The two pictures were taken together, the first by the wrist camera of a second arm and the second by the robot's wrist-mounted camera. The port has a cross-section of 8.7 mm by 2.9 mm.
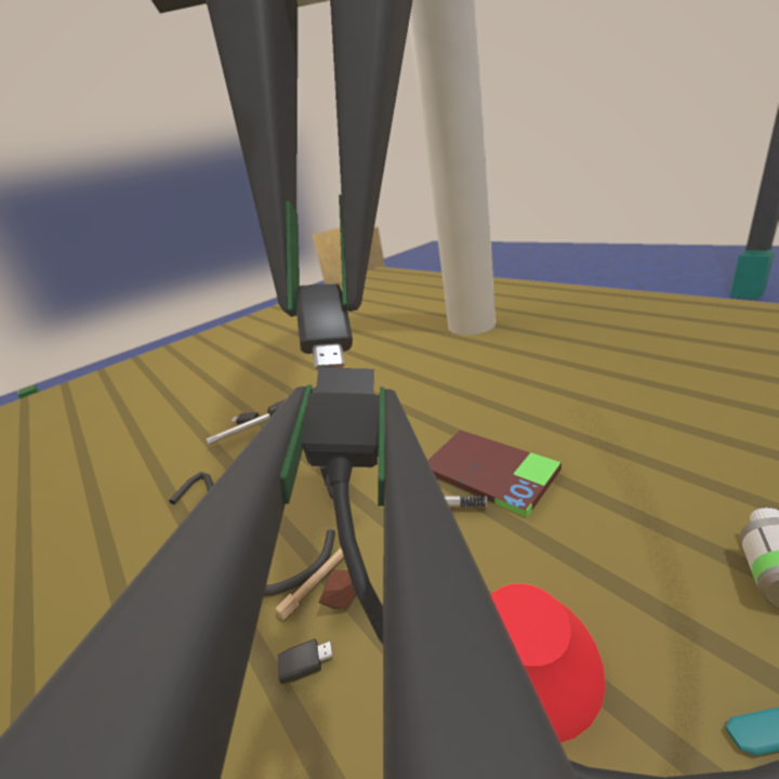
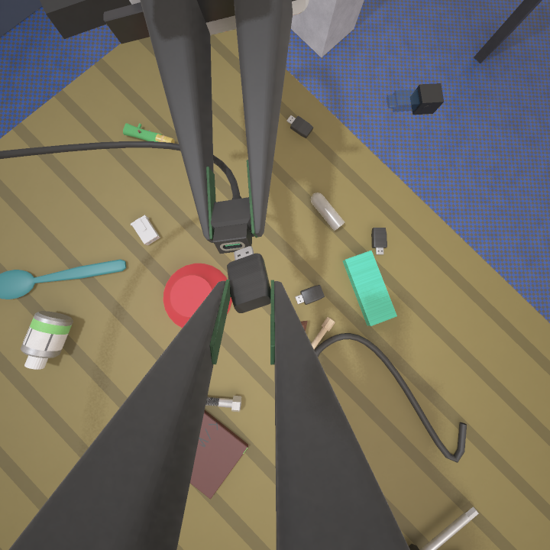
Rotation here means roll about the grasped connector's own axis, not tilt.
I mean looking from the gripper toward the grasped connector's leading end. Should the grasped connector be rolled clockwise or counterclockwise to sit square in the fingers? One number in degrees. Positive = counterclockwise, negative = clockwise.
-17
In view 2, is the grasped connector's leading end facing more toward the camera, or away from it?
away
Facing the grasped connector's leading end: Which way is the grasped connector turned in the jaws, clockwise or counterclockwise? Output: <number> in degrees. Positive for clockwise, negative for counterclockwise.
17
